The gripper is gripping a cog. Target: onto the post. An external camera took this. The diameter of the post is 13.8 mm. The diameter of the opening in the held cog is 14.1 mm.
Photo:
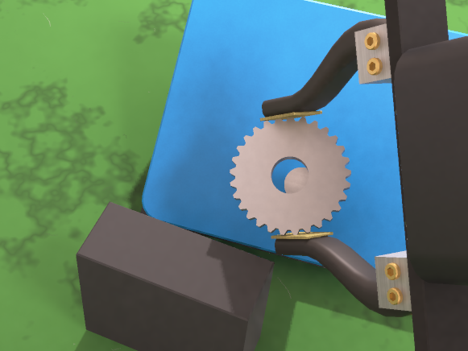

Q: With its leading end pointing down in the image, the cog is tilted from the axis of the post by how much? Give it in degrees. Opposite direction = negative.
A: 5

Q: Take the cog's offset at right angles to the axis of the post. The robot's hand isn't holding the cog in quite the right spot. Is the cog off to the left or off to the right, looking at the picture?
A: It's off to the left.

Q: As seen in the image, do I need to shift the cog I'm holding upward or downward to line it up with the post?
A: downward

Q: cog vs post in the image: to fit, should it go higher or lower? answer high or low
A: low
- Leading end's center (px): (290, 177)
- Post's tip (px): (301, 184)
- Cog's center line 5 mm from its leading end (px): (289, 175)
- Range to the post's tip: 33.9 cm
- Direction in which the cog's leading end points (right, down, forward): [0.16, 0.09, 0.98]
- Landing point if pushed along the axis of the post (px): (291, 178)
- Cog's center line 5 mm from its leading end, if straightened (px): (289, 176)
